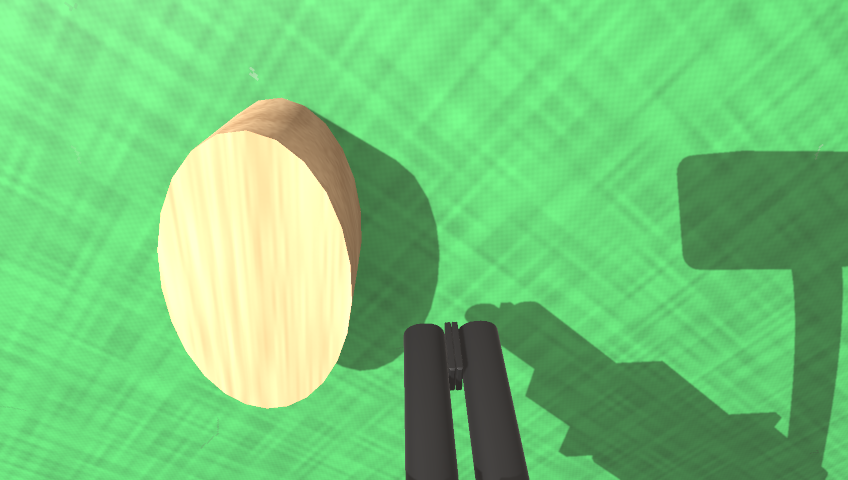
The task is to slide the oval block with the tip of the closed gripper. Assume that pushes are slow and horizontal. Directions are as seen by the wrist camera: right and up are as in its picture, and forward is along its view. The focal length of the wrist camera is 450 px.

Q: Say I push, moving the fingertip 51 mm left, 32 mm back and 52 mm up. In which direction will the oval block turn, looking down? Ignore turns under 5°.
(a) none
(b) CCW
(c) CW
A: b

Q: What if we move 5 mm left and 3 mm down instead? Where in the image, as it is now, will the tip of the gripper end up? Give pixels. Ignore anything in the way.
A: (433, 341)

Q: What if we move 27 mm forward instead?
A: (446, 317)

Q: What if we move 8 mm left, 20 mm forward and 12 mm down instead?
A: (424, 354)
